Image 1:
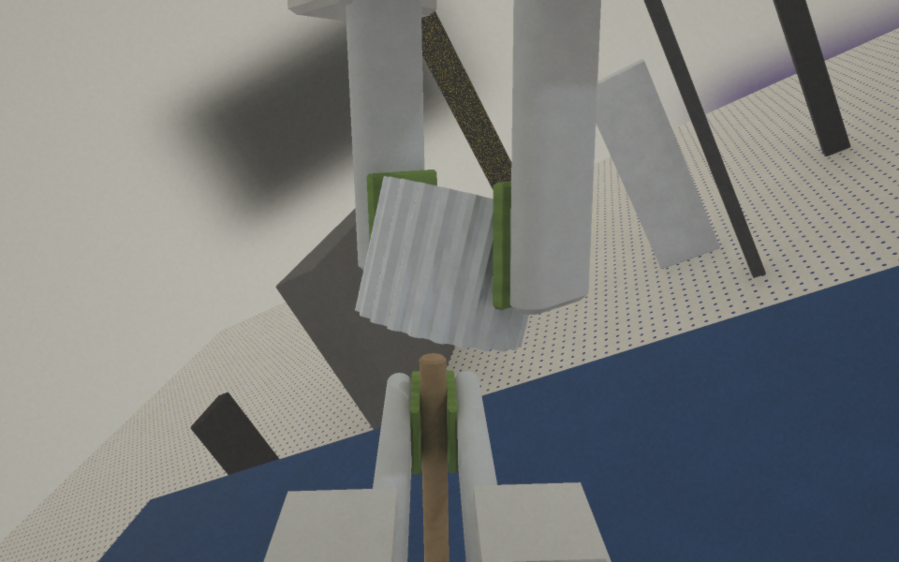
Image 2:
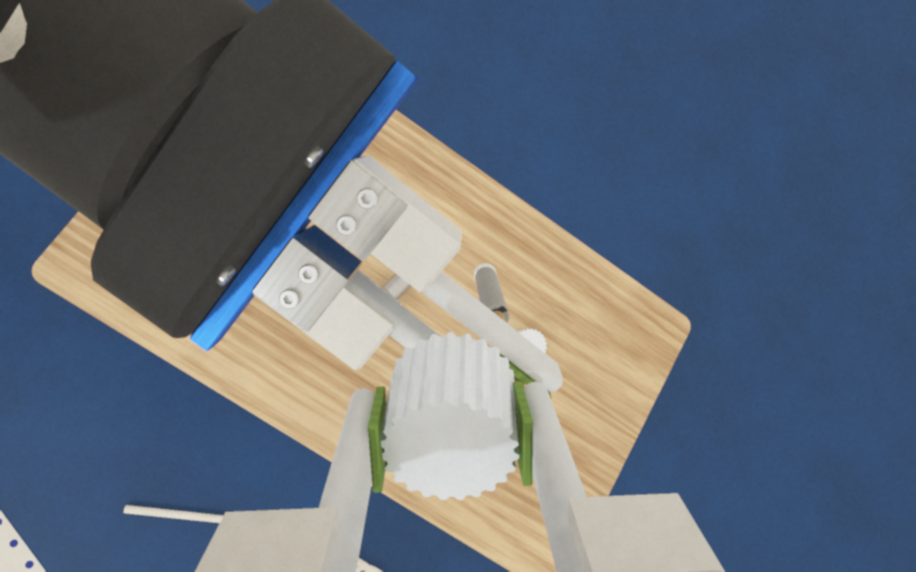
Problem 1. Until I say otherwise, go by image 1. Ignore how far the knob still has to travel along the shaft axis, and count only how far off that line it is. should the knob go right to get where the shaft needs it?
no

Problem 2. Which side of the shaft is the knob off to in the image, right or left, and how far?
Right, 1.2 mm

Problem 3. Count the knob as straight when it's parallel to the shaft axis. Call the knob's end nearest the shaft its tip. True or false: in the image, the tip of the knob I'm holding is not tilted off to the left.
False

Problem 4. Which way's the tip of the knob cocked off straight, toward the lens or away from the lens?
Toward

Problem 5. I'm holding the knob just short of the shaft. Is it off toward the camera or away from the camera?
It's off toward the camera.

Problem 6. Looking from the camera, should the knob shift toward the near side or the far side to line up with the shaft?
Far side

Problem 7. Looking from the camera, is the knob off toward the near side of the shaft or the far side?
Near side
